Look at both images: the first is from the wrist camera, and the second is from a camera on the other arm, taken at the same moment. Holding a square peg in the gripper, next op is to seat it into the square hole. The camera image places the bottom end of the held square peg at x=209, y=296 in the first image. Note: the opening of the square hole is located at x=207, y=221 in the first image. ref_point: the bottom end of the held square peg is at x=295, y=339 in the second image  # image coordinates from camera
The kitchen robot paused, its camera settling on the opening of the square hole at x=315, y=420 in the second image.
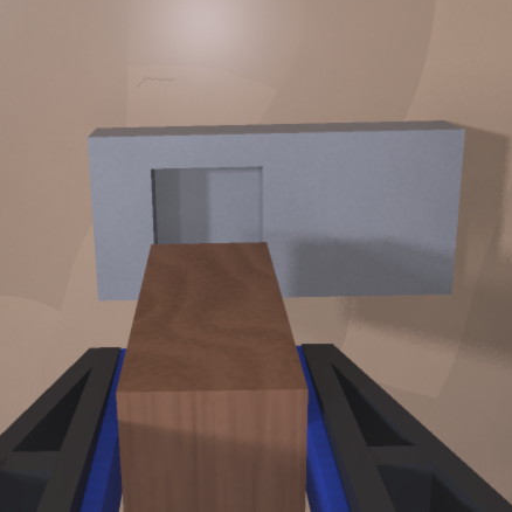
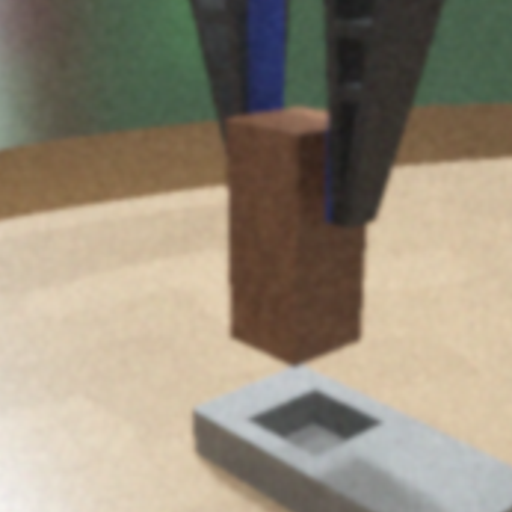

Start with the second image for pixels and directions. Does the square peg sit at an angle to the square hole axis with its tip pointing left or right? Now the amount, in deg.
0 degrees
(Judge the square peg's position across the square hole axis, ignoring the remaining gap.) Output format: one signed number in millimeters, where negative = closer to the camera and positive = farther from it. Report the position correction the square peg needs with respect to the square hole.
4.4
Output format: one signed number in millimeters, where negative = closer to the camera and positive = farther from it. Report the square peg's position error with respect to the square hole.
-4.4
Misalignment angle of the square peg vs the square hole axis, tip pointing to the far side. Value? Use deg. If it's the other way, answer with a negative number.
0
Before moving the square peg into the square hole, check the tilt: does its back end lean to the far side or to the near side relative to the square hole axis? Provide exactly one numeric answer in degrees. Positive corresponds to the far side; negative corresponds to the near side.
0
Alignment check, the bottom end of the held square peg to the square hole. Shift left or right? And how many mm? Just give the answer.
right, 4.3 mm
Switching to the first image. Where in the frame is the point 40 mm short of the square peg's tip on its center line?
x=213, y=462
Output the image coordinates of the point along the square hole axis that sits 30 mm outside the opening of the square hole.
x=209, y=285
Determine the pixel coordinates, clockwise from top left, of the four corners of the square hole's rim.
x=150, y=168, x=263, y=166, x=262, y=271, x=155, y=274
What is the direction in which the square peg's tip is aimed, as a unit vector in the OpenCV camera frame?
[0.01, -0.26, 0.97]
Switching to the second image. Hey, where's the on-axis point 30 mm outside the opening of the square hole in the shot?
x=319, y=281
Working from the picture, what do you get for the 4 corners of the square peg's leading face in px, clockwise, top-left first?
x=229, y=338, x=296, y=313, x=361, y=341, x=294, y=368
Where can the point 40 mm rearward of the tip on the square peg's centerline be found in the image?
x=298, y=128
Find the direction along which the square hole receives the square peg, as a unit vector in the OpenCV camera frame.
[0.00, 0.83, 0.55]
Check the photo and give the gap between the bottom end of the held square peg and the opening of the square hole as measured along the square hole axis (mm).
19.9 mm
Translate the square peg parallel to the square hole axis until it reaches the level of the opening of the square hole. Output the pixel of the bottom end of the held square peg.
x=293, y=431
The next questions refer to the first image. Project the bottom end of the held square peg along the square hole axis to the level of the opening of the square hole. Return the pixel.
x=209, y=253
